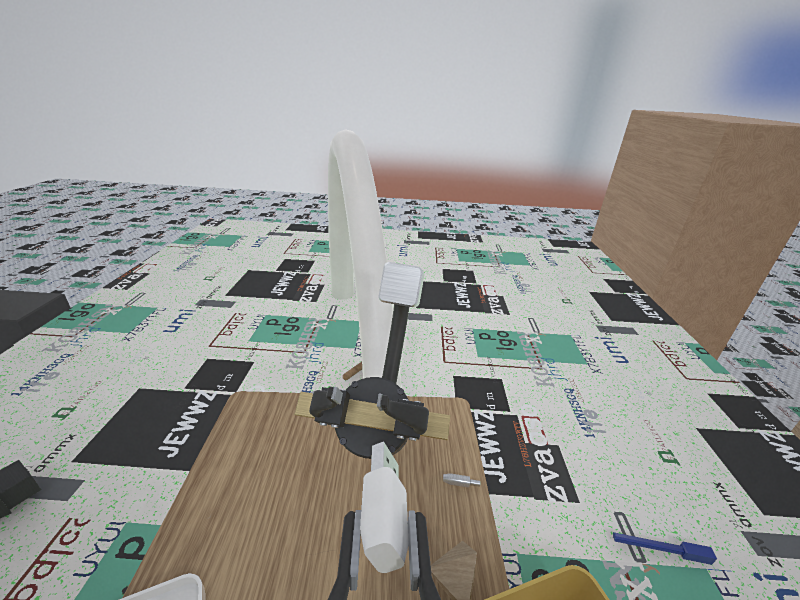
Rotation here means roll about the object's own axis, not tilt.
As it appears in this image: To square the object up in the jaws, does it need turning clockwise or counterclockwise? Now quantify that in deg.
Clockwise, 28°

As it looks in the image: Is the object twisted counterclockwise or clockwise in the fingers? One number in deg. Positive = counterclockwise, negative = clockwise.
+28

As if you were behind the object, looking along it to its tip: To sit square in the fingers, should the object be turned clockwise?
Yes
